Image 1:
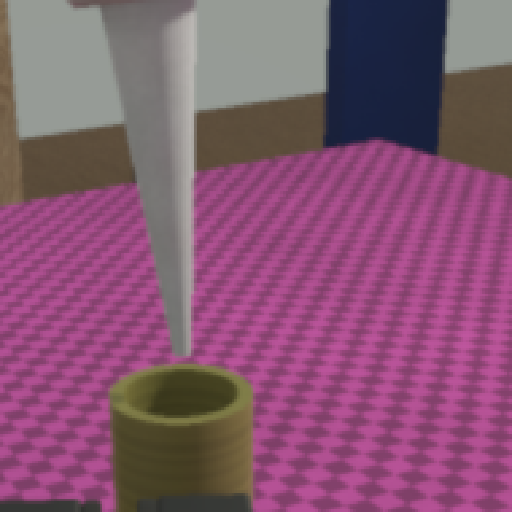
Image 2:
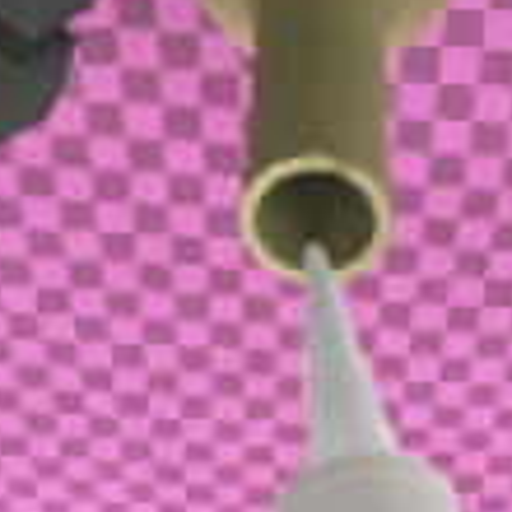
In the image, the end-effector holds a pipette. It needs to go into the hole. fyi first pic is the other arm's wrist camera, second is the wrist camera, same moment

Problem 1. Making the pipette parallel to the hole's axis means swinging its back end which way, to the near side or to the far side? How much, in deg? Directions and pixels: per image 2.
Far side, 0.8 deg
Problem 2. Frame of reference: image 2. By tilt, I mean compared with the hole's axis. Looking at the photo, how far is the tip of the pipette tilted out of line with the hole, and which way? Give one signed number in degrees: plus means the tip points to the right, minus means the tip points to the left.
-7.3°
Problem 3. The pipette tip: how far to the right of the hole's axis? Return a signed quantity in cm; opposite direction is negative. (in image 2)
-0.01
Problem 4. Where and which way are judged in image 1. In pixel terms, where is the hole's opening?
[180, 392]
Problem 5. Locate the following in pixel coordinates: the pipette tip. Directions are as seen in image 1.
[182, 354]
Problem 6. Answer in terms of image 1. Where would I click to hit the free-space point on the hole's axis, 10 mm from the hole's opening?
[179, 324]
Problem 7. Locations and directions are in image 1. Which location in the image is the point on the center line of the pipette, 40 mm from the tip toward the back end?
[152, 46]
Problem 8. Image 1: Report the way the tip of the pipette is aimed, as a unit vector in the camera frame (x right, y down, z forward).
[0.12, 0.93, 0.34]
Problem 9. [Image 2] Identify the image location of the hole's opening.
[315, 223]
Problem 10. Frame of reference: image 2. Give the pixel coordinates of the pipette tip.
[314, 252]
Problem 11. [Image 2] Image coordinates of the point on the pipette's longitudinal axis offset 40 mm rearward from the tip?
[354, 474]
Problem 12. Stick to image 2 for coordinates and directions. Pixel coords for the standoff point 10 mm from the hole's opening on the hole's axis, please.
[314, 271]
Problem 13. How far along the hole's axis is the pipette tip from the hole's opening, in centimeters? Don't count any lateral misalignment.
0.56 cm
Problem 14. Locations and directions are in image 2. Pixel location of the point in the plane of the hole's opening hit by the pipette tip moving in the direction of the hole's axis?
[314, 225]
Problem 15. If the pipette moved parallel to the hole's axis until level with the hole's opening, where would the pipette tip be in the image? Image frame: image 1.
[183, 392]
